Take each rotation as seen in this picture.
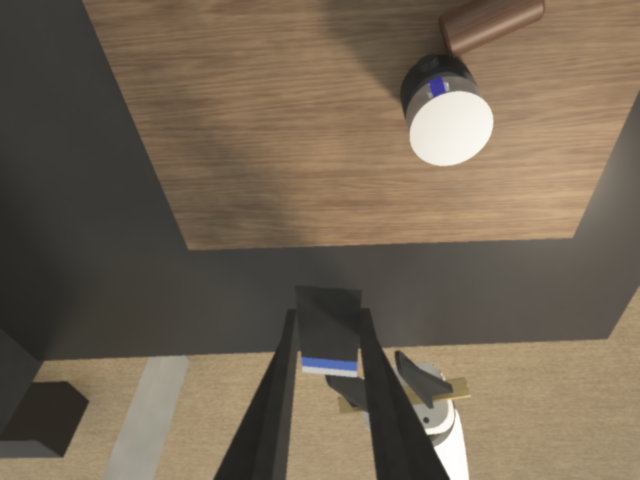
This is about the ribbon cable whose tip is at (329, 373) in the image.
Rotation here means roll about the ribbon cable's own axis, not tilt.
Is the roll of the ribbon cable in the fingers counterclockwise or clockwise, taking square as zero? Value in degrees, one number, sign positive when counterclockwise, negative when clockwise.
-7
